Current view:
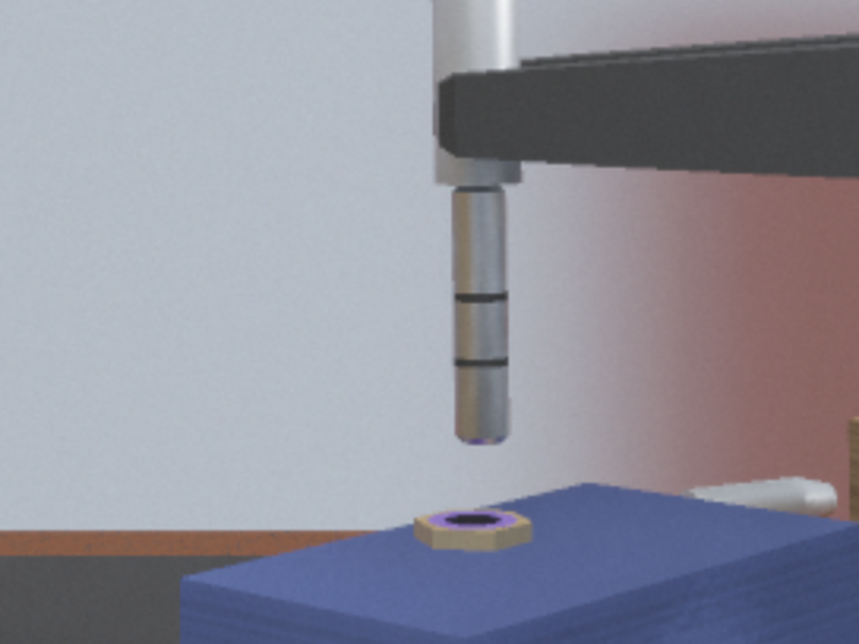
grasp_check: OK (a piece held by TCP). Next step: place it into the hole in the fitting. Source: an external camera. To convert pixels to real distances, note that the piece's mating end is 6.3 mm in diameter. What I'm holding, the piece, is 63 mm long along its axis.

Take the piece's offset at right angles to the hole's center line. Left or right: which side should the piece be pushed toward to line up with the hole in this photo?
left
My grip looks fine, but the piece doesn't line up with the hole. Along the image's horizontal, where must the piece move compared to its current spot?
To the left of it.
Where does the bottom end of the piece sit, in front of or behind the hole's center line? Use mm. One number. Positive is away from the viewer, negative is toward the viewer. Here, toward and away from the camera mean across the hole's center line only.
-2
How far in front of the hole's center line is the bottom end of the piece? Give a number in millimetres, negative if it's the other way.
2
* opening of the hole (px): [472, 520]
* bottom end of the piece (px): [482, 442]
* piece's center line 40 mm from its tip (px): [477, 96]
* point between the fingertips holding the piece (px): [435, 110]
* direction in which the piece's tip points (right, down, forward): [0.02, 1.00, 0.01]
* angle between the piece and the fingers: 90°
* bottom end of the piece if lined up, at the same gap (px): [471, 439]
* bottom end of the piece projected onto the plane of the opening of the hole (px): [483, 524]
